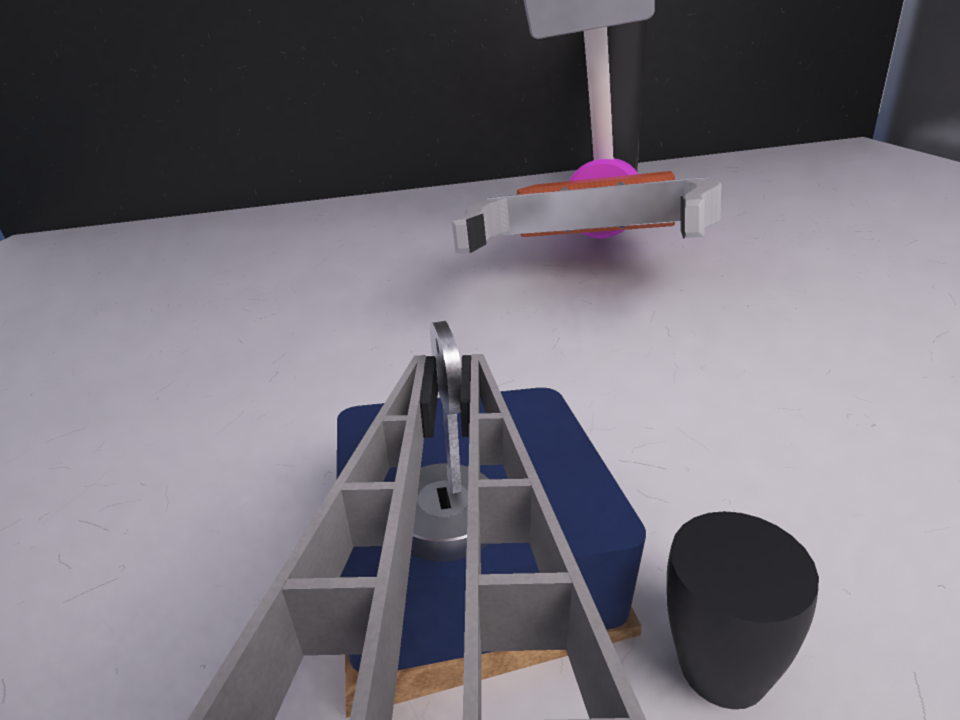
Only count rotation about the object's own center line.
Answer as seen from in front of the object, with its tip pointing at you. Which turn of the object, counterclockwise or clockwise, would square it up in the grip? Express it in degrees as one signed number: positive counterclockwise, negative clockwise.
15
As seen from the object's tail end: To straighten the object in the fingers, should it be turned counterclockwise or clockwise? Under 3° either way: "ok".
Clockwise
